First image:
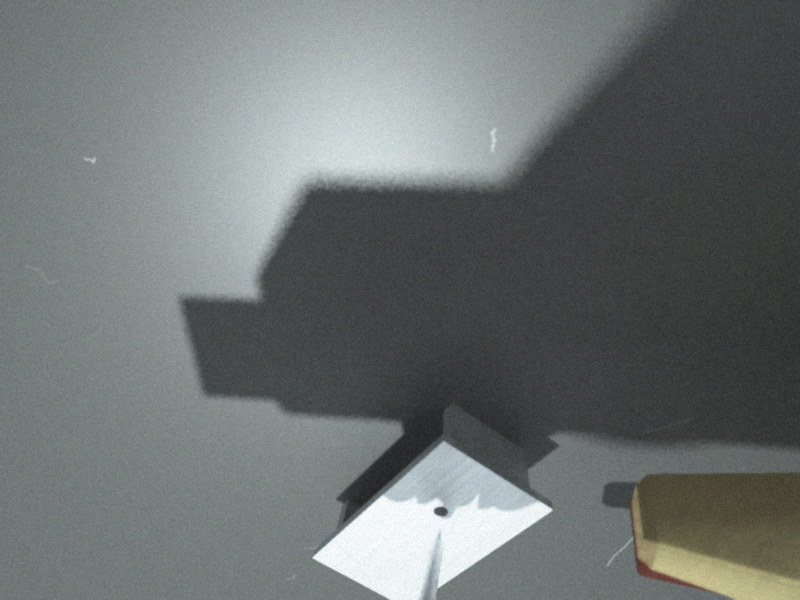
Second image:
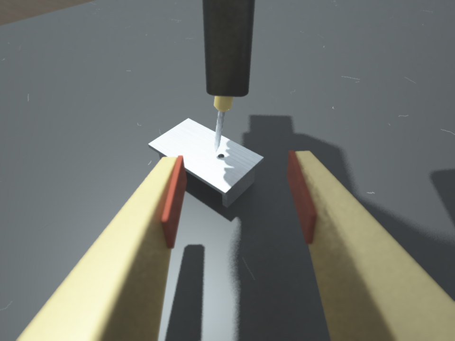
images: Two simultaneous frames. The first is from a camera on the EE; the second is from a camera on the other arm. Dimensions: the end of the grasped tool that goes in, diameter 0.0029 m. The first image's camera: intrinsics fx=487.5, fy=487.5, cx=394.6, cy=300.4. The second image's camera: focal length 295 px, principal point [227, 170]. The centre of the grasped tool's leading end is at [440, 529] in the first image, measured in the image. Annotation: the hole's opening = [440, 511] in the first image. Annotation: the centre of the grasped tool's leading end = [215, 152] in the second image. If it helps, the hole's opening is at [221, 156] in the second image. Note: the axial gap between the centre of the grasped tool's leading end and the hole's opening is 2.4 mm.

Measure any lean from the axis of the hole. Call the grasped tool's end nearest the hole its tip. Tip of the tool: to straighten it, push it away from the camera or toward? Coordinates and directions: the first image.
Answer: Toward
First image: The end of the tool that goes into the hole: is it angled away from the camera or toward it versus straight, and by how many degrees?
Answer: Away from the camera, 9°
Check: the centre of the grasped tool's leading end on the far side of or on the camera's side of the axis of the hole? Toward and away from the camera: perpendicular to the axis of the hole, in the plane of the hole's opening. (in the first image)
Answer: Far side
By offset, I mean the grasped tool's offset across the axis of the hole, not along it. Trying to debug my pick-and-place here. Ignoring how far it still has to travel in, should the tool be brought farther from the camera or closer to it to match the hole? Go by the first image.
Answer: Closer
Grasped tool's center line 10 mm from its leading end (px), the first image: [433, 568]
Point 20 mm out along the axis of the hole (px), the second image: [220, 121]
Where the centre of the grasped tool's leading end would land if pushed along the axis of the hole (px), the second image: [215, 155]
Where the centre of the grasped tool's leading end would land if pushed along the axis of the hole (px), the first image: [440, 519]
